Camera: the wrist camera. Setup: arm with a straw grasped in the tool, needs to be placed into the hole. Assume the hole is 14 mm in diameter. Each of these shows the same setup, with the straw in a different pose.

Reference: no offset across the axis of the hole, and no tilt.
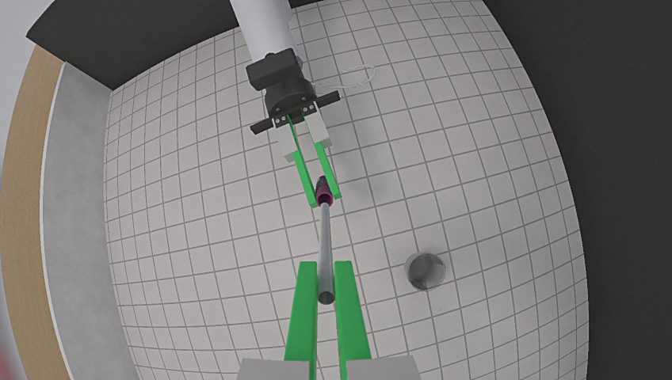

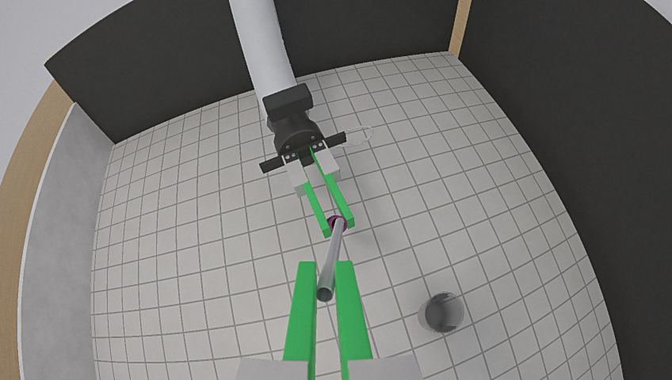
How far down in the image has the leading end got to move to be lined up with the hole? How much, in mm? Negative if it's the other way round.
2.8
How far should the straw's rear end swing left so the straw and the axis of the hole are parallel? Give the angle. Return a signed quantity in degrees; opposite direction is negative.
-8
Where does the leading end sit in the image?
(339, 221)
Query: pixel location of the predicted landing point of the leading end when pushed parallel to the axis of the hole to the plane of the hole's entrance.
(338, 221)
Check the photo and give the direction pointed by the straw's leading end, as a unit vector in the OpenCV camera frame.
[0.06, -0.11, 0.99]

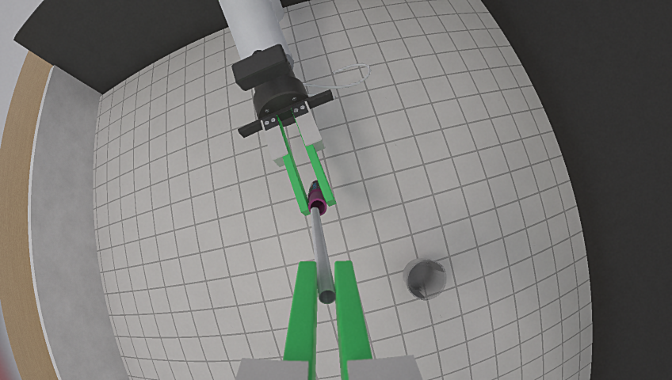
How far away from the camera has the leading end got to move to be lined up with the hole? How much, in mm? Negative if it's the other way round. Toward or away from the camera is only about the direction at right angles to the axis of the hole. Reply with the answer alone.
-3.0
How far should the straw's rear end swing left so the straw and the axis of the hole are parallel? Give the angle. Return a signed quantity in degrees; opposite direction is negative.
3
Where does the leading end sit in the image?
(314, 211)
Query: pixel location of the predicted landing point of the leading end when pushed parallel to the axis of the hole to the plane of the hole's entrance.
(314, 210)
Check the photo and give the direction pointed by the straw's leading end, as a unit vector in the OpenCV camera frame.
[-0.11, -0.18, 0.98]

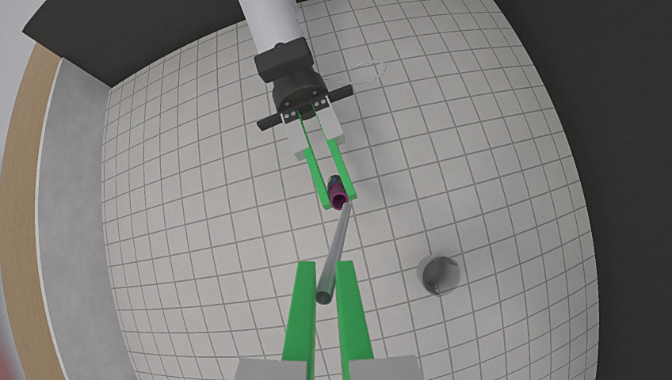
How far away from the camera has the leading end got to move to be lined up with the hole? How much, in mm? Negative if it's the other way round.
-5.4
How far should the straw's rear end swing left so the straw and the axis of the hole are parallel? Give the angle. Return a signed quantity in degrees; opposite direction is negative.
-9
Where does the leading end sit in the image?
(347, 206)
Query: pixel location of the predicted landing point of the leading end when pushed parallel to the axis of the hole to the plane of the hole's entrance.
(346, 205)
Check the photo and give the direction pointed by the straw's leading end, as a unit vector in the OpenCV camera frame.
[0.11, -0.22, 0.97]

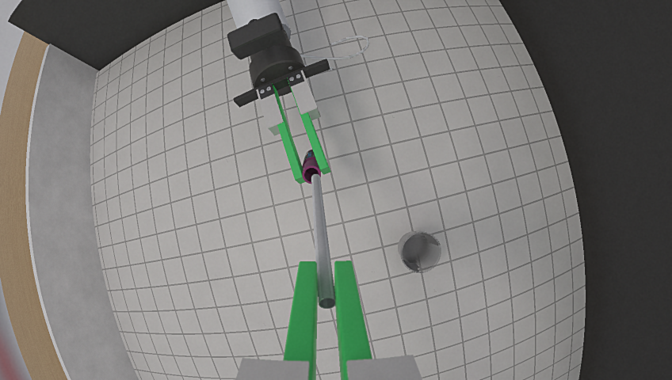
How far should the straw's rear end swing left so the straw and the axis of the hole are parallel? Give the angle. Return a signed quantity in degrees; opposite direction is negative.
2
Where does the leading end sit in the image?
(315, 178)
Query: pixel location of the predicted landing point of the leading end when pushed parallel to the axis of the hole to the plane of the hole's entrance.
(316, 174)
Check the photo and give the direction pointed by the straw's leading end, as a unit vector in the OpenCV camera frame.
[-0.10, -0.42, 0.90]

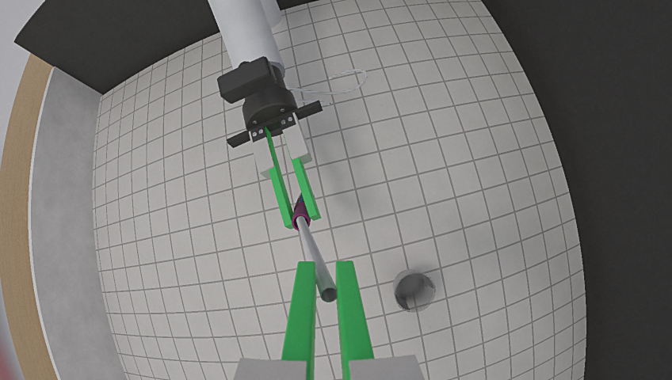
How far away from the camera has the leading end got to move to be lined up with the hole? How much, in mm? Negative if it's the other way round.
2.9
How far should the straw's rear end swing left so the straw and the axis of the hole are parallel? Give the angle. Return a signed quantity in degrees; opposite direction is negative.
8
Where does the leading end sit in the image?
(300, 220)
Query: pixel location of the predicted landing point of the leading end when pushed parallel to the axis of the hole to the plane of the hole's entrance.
(300, 219)
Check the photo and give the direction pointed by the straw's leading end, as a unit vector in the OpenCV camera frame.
[-0.21, -0.12, 0.97]

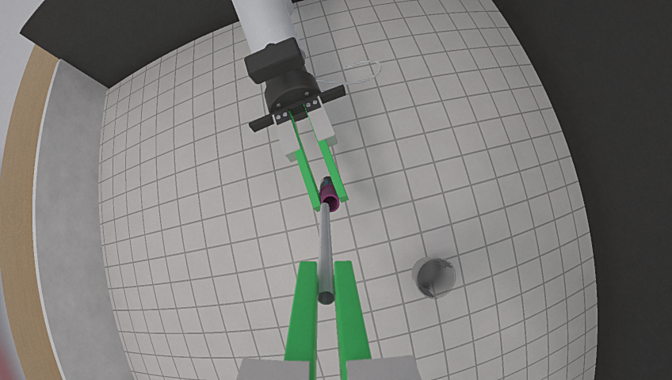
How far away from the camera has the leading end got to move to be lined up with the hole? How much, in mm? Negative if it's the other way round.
-3.0
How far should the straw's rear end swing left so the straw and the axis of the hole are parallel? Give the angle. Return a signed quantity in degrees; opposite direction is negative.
0
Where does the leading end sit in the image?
(324, 206)
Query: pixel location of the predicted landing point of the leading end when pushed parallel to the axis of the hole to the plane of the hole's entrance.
(324, 206)
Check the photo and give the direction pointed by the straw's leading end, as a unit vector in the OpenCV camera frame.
[-0.04, -0.22, 0.98]

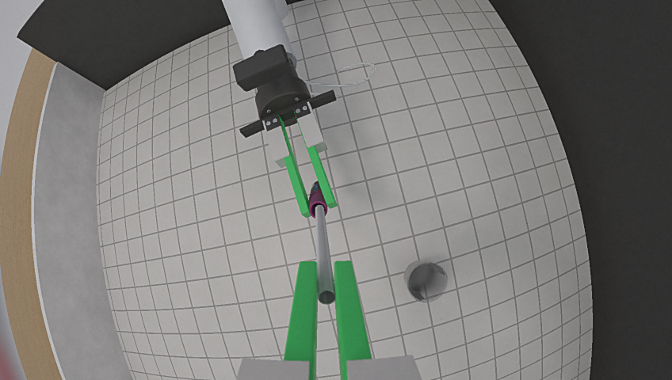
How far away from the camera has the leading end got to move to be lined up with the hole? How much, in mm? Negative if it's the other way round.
1.4
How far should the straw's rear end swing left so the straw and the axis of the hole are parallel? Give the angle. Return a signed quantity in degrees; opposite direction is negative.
2
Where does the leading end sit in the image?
(319, 209)
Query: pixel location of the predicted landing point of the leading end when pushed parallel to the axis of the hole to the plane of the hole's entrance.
(319, 208)
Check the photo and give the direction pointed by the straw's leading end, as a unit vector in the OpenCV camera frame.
[-0.08, -0.20, 0.98]
